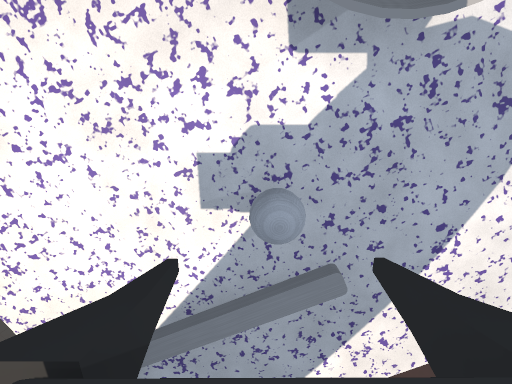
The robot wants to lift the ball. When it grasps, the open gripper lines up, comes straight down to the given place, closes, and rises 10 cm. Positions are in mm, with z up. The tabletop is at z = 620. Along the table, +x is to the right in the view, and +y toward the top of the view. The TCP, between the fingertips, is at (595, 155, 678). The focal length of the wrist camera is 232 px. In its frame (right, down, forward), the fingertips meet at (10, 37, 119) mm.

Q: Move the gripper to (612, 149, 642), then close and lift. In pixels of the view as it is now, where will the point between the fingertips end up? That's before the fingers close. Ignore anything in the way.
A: (297, 241)

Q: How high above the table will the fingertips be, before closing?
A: 22 mm

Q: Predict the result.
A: A finger catches its edge, and pushes it aside.

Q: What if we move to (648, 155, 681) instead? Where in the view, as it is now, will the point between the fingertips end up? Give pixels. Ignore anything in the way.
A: (384, 268)

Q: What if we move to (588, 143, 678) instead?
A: (263, 285)
